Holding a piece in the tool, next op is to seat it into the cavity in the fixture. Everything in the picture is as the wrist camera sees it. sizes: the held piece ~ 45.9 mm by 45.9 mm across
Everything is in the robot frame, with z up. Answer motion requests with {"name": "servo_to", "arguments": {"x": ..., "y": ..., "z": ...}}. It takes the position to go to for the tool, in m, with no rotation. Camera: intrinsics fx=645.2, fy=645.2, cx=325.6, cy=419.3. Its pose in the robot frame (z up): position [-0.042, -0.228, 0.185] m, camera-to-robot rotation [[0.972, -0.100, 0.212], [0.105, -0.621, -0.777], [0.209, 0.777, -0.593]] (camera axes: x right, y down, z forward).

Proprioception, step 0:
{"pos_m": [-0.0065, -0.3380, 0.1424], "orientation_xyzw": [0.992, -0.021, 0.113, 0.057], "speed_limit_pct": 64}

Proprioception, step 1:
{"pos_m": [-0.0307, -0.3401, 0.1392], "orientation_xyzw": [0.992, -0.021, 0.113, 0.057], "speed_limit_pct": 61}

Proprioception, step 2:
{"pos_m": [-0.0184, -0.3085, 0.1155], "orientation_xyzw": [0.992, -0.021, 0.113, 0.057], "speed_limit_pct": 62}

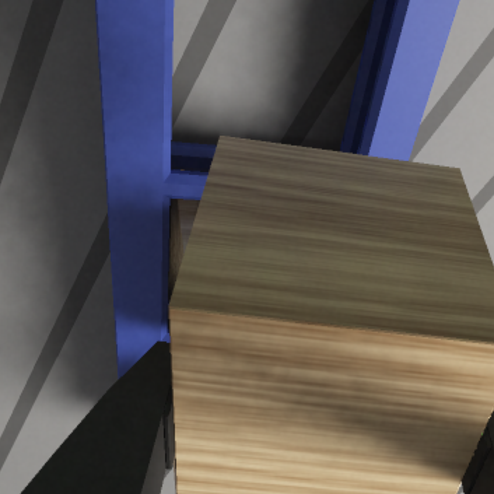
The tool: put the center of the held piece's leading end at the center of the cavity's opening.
{"name": "servo_to", "arguments": {"x": -0.0208, "y": -0.2963, "z": 0.0657}}
